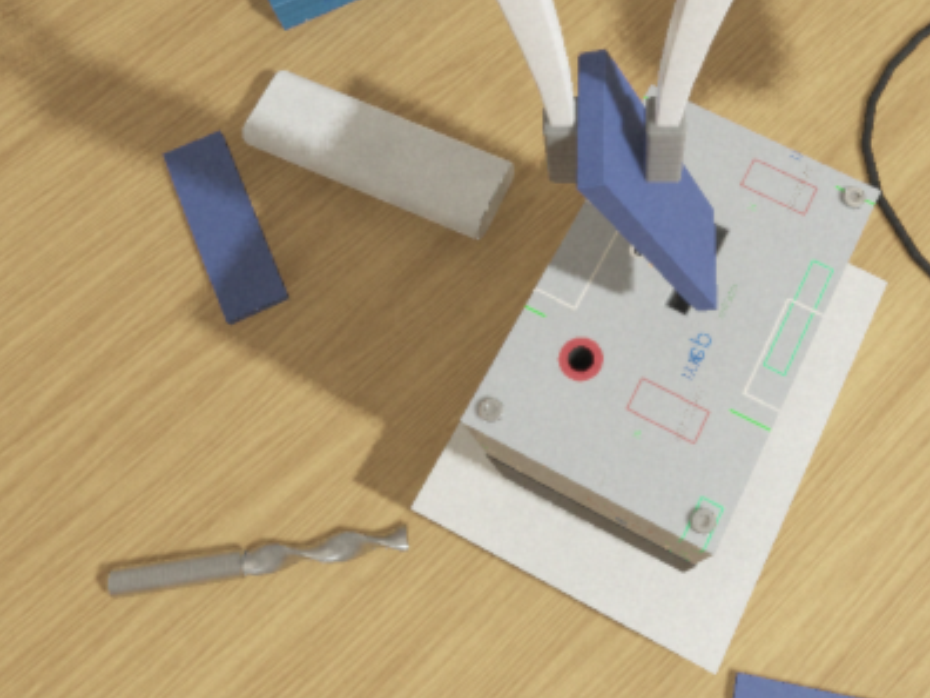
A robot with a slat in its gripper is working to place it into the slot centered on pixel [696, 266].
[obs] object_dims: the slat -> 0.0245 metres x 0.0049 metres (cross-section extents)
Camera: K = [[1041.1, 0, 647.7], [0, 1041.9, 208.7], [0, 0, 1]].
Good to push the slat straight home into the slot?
No. Tilt the slat's back end 17.6° right and 5.3° to the far side, pivoting on its tip. Turn it 27.6° clockwise, as seen from its back end. Shift the slat 1.7 mm left and 5.3 mm to the far side. Then slide it straight in.
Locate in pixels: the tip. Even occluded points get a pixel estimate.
(705, 259)
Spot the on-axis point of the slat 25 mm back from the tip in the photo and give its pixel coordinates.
(678, 225)
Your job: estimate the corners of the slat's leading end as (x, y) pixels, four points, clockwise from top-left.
(693, 211), (714, 209), (718, 310), (697, 311)
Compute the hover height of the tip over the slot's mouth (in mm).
22.3
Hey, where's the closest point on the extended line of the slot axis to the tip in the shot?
(704, 237)
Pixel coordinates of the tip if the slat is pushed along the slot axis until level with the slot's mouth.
(698, 287)
